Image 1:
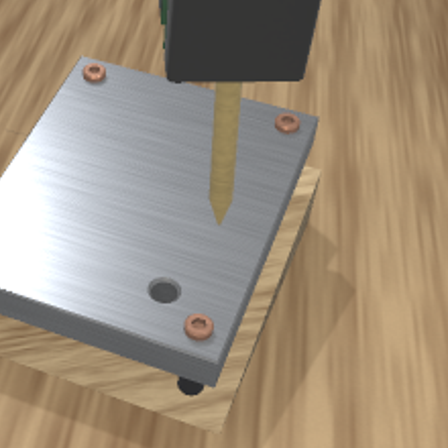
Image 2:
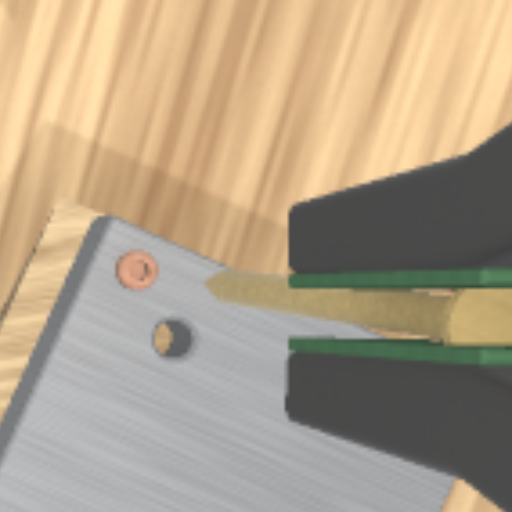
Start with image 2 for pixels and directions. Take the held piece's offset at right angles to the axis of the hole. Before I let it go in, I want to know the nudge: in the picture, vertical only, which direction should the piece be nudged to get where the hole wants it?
Down

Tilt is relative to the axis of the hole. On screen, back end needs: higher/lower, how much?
Higher, 4°

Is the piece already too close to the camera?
Yes

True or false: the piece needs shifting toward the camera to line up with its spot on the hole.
False

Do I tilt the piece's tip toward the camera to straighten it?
No.

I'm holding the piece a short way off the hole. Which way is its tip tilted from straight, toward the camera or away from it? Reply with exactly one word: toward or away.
toward
